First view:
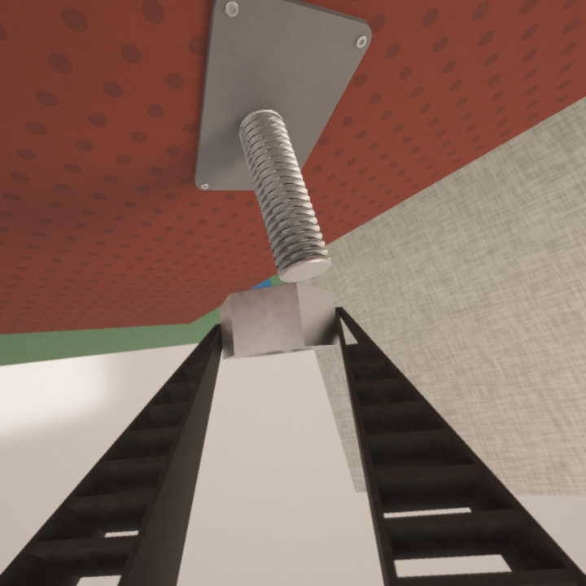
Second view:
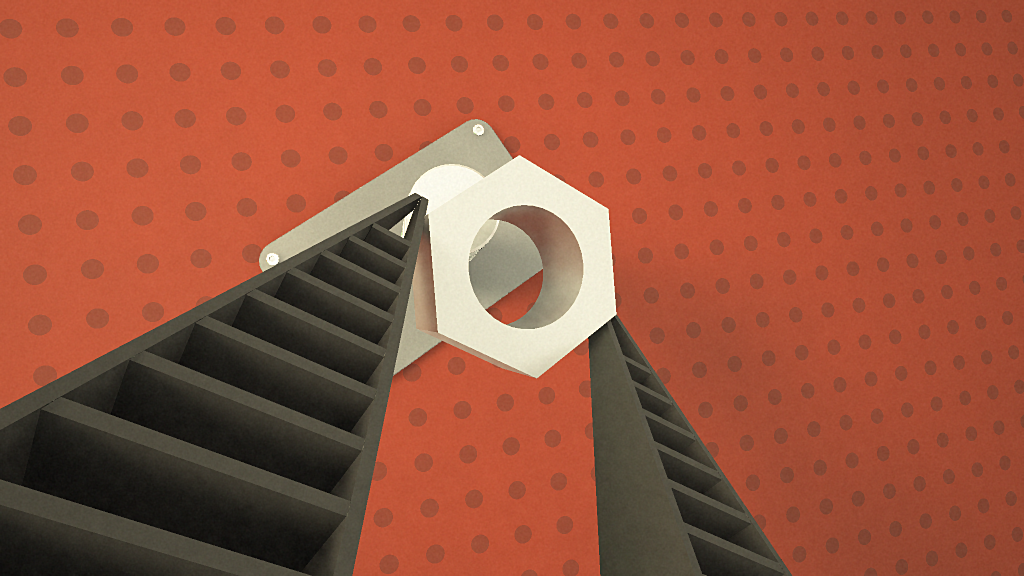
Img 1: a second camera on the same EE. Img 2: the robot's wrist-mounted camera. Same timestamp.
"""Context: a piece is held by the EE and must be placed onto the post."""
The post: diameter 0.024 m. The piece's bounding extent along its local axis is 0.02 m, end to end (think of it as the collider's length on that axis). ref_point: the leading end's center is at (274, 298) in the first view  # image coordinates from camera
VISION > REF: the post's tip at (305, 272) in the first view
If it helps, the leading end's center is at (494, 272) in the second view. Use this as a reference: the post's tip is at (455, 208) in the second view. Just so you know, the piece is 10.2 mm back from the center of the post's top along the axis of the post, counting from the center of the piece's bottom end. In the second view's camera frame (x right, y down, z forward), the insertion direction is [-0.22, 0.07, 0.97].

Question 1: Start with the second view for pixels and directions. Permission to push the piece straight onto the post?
Not yet. Tilt the piece's back end 8 deg left and 3 deg toward the top of the picture, pivoting on its leading end. Shift the piece 8 mm left and 17 mm toward the top of the picture. Then guide it straight on.

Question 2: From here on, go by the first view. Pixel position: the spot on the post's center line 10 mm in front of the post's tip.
(312, 294)

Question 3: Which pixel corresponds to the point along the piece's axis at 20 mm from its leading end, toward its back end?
(280, 351)

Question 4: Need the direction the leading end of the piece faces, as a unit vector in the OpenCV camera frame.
[-0.12, -0.96, 0.25]

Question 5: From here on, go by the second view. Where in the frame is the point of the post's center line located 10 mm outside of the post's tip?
(460, 199)

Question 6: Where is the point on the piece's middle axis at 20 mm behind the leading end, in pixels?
(527, 267)

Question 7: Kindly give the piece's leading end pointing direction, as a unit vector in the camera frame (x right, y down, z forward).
[-0.36, 0.01, 0.93]

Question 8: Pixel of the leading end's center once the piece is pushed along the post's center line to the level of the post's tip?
(486, 277)

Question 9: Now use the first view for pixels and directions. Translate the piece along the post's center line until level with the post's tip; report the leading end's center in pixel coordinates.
(268, 274)
